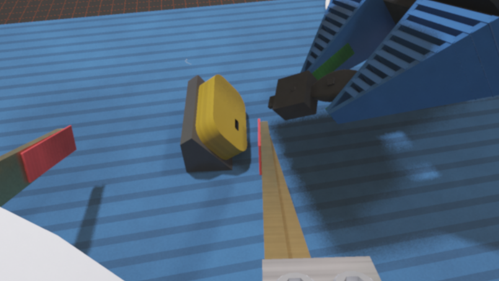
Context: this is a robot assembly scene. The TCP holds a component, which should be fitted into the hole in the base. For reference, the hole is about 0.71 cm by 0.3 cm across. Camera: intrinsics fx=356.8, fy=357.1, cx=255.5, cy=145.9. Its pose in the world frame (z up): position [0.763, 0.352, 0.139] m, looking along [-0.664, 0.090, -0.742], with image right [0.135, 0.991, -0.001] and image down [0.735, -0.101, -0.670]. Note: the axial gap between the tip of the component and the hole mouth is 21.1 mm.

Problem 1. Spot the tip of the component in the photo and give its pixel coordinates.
(269, 102)
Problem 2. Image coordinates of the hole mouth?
(236, 124)
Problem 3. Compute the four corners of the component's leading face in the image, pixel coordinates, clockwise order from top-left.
(269, 96), (272, 98), (270, 109), (267, 107)
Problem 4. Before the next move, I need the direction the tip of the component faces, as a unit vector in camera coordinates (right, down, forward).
[-0.77, 0.12, 0.63]
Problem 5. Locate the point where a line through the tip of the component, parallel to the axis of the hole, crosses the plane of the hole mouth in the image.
(234, 122)
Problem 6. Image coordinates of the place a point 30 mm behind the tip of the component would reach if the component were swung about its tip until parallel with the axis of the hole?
(326, 70)
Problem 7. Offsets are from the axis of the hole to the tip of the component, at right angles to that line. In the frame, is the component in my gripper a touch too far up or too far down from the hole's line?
up
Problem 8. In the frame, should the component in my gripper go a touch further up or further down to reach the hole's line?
down
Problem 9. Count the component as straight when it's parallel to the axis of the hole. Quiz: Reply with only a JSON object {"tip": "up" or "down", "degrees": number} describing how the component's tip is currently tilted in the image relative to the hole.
{"tip": "up", "degrees": 12}
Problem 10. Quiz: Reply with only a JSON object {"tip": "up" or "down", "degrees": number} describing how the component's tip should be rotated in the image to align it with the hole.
{"tip": "down", "degrees": 12}
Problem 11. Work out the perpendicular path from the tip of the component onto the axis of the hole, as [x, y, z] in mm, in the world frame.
[0.1, 1.0, -1.4]
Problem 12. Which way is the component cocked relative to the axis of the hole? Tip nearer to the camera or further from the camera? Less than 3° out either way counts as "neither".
Further
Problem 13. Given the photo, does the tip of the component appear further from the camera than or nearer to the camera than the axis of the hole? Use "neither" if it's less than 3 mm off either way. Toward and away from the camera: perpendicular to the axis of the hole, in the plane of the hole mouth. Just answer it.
neither
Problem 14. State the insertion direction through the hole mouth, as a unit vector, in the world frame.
[-0.07, -0.81, -0.58]
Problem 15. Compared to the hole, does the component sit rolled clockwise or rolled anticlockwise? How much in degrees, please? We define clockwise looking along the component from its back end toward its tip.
Unclear from this view: probably between 20° clockwise and 16° anticlockwise. I'd look again from closer, or from another side.
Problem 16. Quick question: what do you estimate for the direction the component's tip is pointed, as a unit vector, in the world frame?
[-0.43, -0.72, -0.55]
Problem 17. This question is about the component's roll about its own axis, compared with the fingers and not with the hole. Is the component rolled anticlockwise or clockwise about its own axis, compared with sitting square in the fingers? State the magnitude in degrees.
Hard to tell from this view: probably between 9° clockwise and 27° anticlockwise. I'd look again from closer, or from another side.
